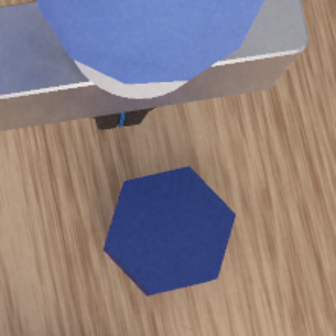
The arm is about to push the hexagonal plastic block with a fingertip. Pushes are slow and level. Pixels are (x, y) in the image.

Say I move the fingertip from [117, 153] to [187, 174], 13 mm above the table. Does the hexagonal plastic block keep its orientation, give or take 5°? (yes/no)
no

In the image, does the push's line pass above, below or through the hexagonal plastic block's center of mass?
Above it

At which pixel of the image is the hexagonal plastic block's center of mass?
[167, 232]

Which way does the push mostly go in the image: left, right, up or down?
right
